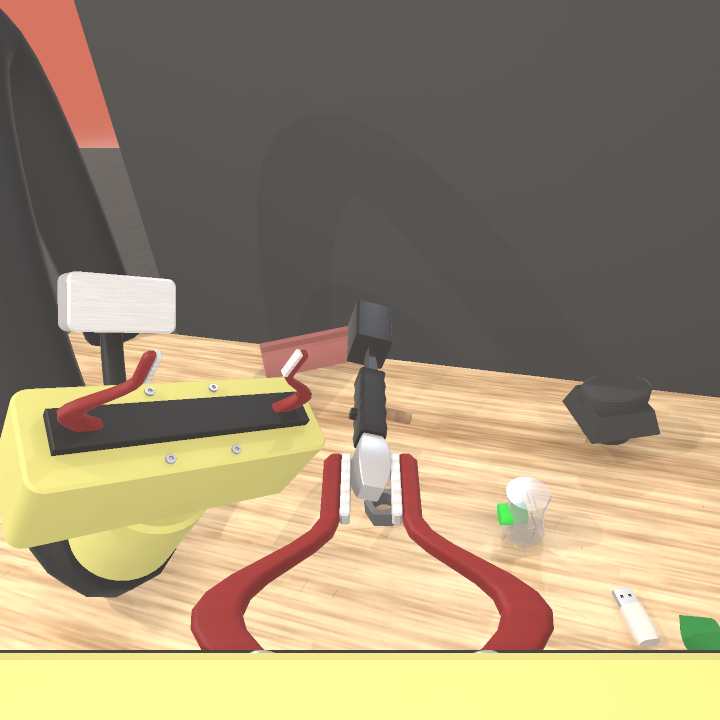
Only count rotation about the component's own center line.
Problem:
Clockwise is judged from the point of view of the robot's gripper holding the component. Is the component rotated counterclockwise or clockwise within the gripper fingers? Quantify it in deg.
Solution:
17.0° clockwise

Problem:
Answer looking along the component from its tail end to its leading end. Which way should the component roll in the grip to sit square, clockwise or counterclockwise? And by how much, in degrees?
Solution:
17.0° counterclockwise

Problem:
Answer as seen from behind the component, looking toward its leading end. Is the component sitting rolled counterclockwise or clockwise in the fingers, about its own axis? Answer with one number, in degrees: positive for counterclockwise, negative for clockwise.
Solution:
-17.0

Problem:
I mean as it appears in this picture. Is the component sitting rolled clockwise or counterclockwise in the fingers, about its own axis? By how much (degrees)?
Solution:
17.0° clockwise
